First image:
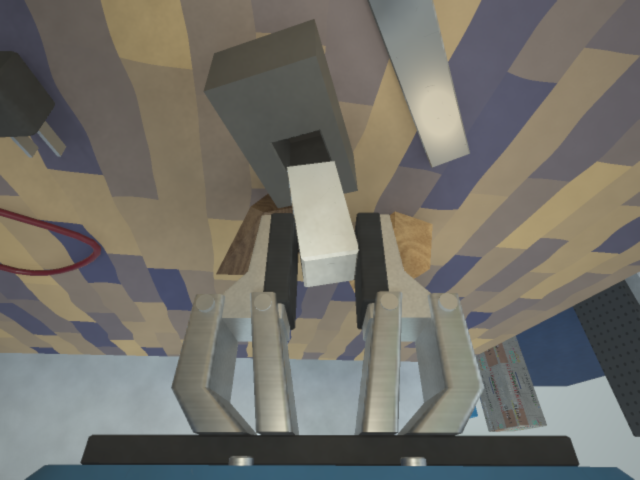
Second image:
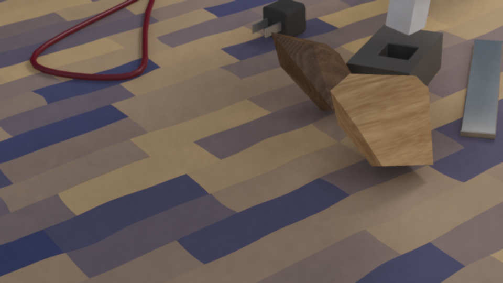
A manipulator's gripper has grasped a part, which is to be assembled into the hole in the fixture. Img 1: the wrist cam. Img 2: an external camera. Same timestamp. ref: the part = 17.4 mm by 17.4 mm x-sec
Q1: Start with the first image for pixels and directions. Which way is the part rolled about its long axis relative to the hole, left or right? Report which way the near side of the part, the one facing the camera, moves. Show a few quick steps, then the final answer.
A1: Across its tip, its midline runs from (291,182) to (331,177)
Matched to the hole, that would run from (292,186) to (330,173)
So it's rolled about 16° right
Answer: Right

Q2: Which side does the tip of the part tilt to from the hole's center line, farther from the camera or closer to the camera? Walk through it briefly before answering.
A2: If it were straight, the part would be seen about 46° from end-on
It's seen about 44° from end-on
Its back end leans 46 - 44 = 2° closer to the camera, so its tip points farther from the camera
Answer: Farther

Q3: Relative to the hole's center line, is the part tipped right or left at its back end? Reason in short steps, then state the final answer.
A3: Tip at (311,180)
30 mm back along its center line: (324,241)
If it were straight, that would be at (312,245)
The difference has a component of 11.7 px right
At about 2.98 px/mm, that's 11.7 / 2.98 = 3.9 mm
Its back end leans asin(3.9 / 30) = 7° that way, so its tip points left
Answer: Right

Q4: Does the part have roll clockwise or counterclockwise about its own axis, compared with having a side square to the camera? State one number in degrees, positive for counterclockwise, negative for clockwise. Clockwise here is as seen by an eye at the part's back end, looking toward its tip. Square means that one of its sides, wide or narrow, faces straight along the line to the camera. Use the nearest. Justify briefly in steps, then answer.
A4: Across its tip, its midline runs from (291,182) to (331,177)
Square to the camera, that would run from (291,184) to (331,175)
So it's rolled about 6° clockwise
Answer: -6

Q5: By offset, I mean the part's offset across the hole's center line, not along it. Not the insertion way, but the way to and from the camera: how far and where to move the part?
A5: 2.2 mm farther from the camera

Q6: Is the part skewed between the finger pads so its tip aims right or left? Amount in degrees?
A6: Left, 9°
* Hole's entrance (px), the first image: (303,156)
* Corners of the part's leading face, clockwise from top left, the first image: (289,167), (331,161), (331,191), (292,196)
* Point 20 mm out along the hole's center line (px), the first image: (303,192)
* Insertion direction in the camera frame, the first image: [-0.03, -0.83, 0.56]
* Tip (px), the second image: (404,27)
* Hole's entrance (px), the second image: (397,51)
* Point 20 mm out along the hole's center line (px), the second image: (398,21)
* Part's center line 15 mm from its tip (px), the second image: (409,5)
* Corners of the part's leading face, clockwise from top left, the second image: (387,26), (401,19), (422,28), (407,35)
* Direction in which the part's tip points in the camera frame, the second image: [-0.08, 0.83, 0.55]
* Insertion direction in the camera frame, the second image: [0.05, 0.87, 0.49]
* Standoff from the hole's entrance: 15.8 mm
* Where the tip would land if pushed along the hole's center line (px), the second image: (403,51)
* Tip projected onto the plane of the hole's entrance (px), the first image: (310,152)
